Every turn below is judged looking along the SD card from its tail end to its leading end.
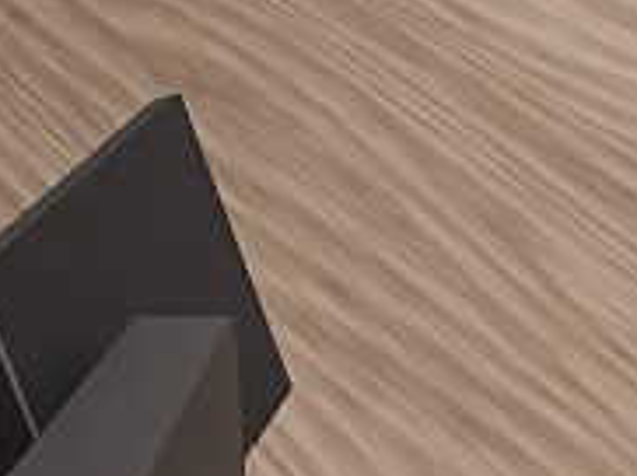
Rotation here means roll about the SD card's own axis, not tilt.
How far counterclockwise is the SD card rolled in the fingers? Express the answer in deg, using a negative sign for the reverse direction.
17.1
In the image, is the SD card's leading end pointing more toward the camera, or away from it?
away
